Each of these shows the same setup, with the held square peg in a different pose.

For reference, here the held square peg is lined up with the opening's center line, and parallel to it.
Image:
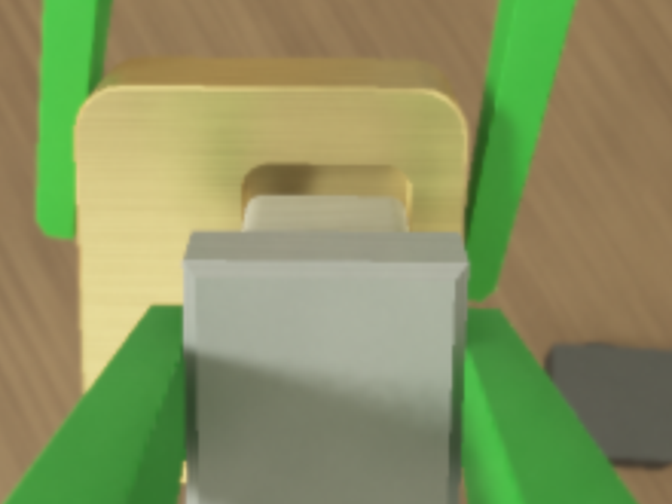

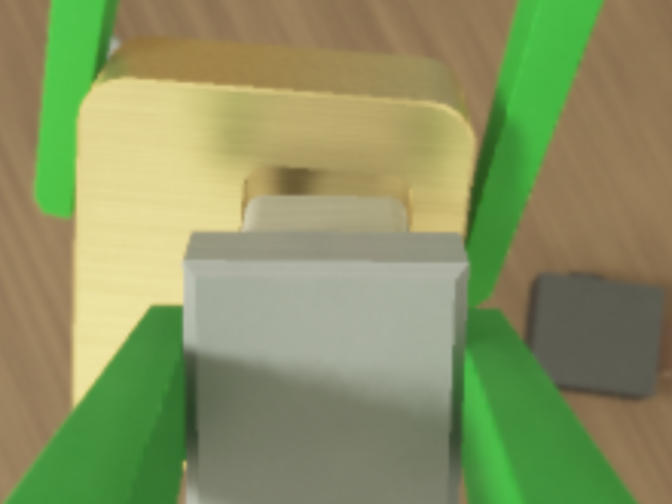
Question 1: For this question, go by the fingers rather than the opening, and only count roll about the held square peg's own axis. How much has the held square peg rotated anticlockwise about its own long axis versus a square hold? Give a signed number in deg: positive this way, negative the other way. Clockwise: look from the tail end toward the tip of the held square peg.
0.0

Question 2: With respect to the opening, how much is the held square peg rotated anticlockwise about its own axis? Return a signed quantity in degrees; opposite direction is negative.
3.9

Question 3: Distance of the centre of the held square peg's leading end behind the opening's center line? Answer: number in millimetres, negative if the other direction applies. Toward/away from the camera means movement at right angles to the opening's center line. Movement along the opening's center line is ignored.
-0.8
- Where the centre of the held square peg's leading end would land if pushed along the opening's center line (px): x=326, y=242

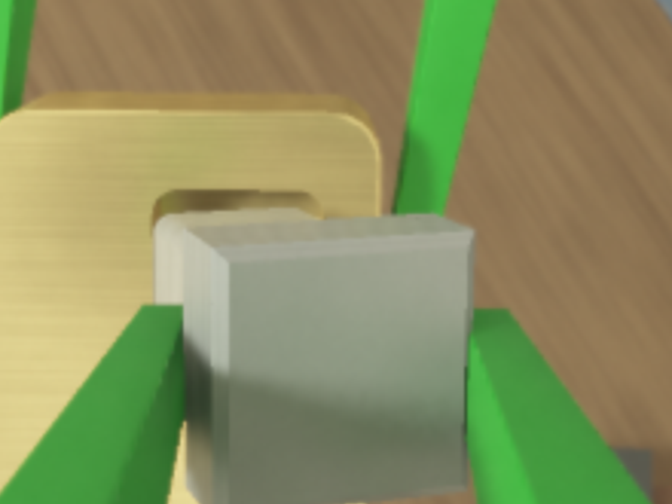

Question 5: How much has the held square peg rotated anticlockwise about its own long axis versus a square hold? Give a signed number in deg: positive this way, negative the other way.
0.0

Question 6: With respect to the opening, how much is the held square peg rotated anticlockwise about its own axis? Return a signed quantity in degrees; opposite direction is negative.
0.0

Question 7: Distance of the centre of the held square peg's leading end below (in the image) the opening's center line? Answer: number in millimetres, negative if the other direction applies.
0.0
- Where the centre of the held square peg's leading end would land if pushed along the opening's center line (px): x=236, y=274

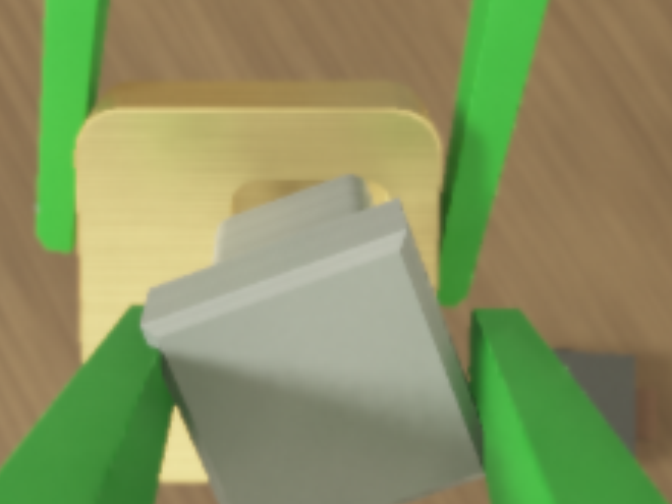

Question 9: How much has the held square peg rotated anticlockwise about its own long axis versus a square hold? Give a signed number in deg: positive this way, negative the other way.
21.0

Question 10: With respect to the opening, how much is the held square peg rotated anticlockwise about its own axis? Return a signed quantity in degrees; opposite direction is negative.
21.1

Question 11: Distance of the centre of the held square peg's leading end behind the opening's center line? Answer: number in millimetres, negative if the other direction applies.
-4.4
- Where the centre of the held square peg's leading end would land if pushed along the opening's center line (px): x=310, y=215

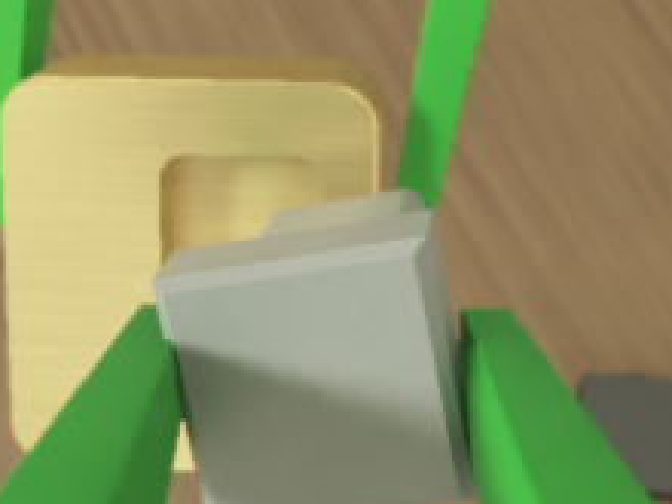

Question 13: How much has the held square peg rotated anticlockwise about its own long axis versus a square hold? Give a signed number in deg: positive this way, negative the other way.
12.0

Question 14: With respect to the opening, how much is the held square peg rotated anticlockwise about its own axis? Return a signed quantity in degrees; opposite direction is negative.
12.0
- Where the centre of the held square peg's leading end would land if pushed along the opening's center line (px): x=362, y=243
